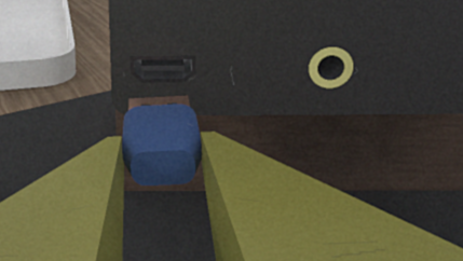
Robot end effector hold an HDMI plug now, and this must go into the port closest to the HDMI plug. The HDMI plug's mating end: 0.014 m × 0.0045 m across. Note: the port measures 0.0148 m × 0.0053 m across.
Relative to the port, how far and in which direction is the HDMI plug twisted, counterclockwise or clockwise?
It's twisted 3° counterclockwise.
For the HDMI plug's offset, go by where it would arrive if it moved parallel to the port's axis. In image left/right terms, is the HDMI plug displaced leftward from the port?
Yes
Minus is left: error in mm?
-2 mm
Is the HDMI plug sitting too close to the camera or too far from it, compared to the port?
Too far
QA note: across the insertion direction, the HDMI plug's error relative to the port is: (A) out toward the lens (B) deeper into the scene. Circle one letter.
B
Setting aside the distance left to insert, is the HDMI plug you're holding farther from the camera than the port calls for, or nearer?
Farther
